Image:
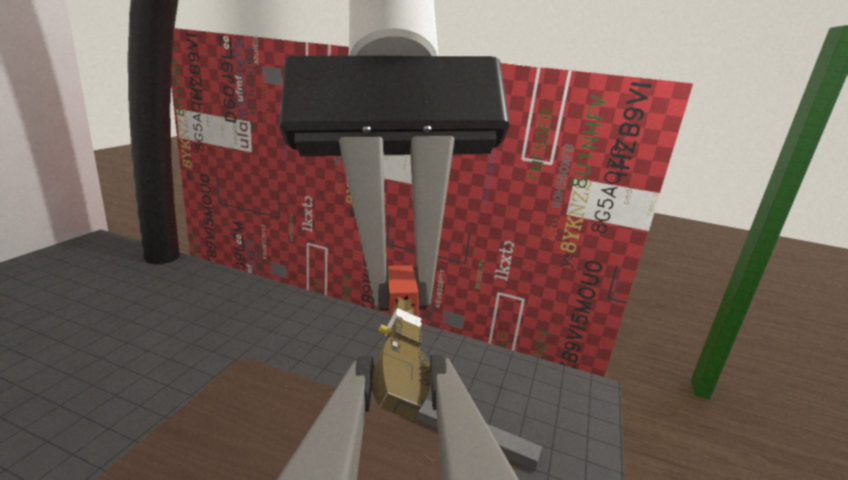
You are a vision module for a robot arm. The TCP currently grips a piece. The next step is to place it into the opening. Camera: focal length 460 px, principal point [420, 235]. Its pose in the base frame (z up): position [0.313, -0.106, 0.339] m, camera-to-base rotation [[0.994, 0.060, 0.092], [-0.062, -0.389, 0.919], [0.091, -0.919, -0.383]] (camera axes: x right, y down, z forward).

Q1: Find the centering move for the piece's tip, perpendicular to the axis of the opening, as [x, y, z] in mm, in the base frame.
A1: [0.1, 0.0, 0.0]
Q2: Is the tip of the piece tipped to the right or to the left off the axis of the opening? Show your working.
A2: Tip at [403, 305]
50 mm back along its center line: [401, 366]
If it were straight, that would be at [409, 354]
The difference has a component of 9.4 px to the left
At about 2.76 px/mm, that's 9.4 / 2.76 = 3.4 mm
Its back end leans asin(3.4 / 50) = 4° that way, so its tip points to the right
=> right
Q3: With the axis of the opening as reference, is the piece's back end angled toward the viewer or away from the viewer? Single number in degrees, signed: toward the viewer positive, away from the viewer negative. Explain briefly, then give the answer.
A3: If it were straight, the piece would be seen about 21° from end-on
It's seen about 26° from end-on
Its back end leans 26 - 21 = 5° away from the viewer, so its tip points toward the viewer
=> -5
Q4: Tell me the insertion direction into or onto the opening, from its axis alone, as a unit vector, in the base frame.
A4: [0.00, 0.98, -0.19]
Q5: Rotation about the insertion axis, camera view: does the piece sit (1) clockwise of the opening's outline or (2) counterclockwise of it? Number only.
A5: 1
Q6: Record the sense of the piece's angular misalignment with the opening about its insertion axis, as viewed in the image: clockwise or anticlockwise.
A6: clockwise
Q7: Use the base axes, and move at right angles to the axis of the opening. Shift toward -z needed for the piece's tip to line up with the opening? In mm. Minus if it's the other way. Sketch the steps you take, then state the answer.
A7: Move to the right ≈ 0.1 mm, along [0.98, 0.04, 0.18]
Move away from the viewer ≈ 0.0 mm, along [0.18, -0.19, -0.96]
z: 0.1 × 0.18 + 0.0 × -0.96 = 0.0 mm
=> 0.0
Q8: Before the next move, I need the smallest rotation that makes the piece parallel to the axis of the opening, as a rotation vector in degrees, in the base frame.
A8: [-6, 1, 3]
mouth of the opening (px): [404, 305]
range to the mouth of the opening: 21.8 cm
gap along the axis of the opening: 0.7 mm
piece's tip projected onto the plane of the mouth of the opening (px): [403, 305]
